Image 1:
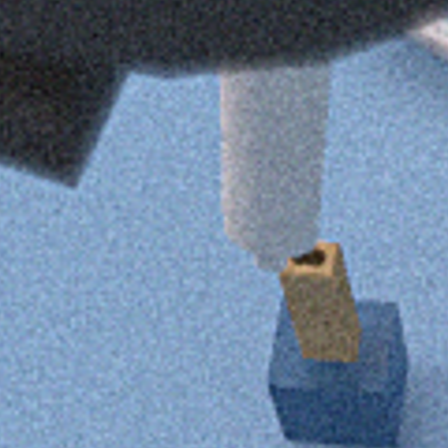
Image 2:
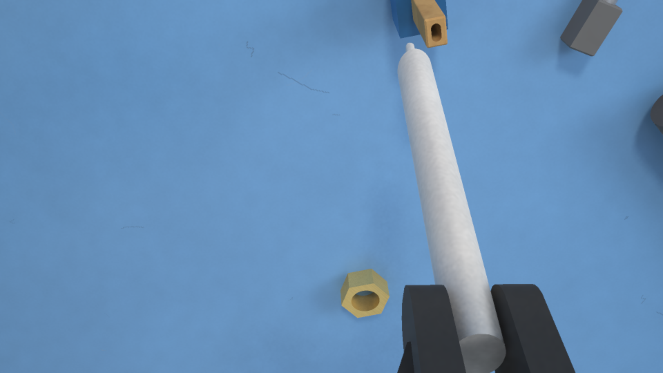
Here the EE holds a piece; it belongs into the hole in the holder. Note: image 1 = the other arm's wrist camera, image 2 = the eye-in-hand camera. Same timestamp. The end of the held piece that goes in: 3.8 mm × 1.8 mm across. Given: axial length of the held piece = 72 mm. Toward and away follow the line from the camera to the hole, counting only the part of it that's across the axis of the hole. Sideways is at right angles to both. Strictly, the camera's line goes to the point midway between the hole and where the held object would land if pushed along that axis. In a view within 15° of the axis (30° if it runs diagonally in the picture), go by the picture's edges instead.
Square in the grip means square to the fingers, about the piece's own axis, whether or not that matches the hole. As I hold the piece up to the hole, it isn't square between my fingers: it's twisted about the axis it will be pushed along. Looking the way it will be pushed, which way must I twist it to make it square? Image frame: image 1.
Clockwise
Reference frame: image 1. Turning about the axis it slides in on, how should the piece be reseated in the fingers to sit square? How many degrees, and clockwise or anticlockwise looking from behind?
7.8 degrees clockwise
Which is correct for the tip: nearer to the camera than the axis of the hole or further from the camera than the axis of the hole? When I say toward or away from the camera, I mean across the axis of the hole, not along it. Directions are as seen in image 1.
nearer
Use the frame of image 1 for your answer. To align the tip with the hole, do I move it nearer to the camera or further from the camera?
further
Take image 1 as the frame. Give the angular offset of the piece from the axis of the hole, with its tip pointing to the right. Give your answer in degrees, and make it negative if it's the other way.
-8.3
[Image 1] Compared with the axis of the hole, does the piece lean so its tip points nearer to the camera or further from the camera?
further
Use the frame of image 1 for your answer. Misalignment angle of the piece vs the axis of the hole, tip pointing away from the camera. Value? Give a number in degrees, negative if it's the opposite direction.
+6.7
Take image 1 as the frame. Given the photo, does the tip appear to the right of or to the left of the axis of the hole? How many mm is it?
left, 4 mm
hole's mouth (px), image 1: (308, 257)
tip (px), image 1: (270, 265)
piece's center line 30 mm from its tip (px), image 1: (274, 126)
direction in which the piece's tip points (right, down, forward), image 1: [-0.11, 0.40, 0.91]
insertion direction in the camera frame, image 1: [0.07, 0.47, 0.88]
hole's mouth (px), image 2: (436, 32)
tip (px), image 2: (409, 48)
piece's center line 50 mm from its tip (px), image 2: (447, 221)
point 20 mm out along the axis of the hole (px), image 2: (454, 64)
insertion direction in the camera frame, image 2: [-0.03, -0.55, 0.84]
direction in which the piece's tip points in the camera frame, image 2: [-0.02, -0.69, 0.72]
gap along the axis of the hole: 11 mm
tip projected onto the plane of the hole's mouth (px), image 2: (402, 32)
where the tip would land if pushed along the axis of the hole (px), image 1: (285, 313)
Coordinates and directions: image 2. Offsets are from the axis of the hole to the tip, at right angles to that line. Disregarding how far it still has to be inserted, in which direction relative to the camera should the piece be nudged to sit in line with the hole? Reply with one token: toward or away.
away
